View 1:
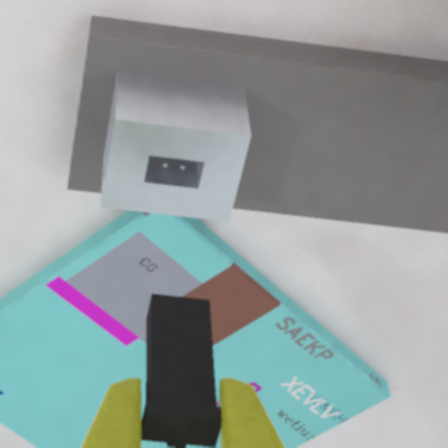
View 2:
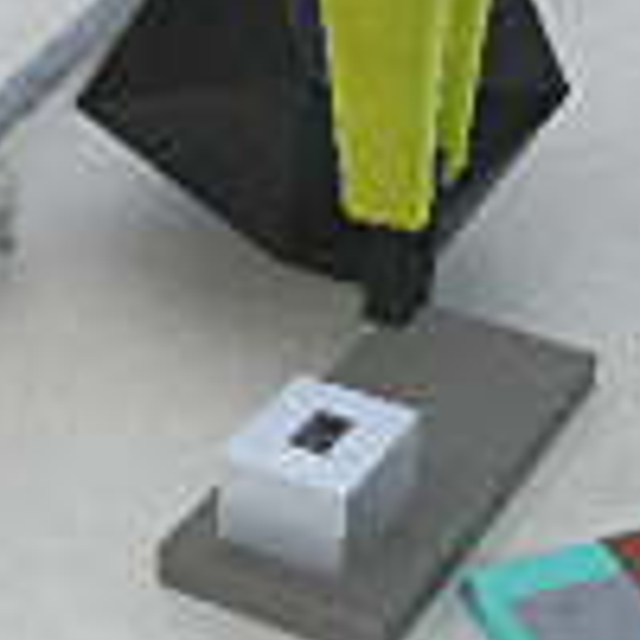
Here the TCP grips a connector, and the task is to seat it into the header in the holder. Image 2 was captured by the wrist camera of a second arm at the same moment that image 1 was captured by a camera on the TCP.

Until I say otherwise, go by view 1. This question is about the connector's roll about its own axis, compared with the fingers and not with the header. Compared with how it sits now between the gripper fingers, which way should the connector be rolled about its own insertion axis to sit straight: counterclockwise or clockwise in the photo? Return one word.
counterclockwise

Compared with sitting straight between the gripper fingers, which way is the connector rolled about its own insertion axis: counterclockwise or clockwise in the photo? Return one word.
clockwise

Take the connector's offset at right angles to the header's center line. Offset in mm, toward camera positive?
-9.3 mm

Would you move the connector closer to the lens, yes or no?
Yes
